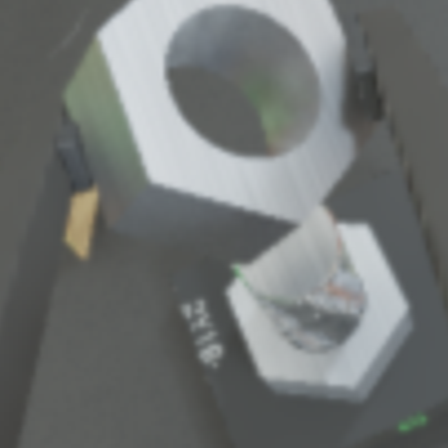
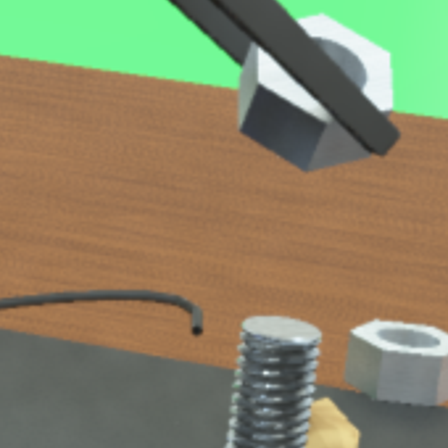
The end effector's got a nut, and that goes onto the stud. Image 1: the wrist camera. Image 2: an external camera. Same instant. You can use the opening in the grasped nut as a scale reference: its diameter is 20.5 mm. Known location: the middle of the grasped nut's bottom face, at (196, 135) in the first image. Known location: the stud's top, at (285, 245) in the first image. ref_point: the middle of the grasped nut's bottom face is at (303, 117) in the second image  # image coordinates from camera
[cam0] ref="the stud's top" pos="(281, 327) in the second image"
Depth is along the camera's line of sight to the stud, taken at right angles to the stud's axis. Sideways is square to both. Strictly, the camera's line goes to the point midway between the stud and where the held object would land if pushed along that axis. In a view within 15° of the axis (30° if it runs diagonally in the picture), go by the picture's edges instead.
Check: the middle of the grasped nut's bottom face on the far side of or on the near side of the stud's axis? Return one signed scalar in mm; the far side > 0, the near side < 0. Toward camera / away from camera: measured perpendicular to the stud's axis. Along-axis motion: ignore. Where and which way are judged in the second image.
3.4
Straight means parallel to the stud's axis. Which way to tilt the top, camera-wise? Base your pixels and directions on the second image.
Away from the camera.
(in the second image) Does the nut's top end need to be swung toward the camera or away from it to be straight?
The top end needs to be swung away from the camera.
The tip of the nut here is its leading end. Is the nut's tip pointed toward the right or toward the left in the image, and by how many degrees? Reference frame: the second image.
Toward the left, 12°
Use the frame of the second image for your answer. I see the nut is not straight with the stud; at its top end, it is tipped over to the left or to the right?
It is tipped to the right.
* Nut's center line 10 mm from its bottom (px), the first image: (223, 103)
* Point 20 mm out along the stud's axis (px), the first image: (265, 208)
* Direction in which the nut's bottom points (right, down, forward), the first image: [-0.36, 0.48, 0.80]
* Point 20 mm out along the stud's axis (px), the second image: (291, 248)
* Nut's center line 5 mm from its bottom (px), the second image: (309, 103)
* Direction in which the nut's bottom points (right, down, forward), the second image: [-0.17, 0.66, 0.73]
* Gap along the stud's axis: 51.3 mm
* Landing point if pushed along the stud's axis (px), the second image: (277, 322)
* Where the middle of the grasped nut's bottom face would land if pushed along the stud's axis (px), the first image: (265, 247)
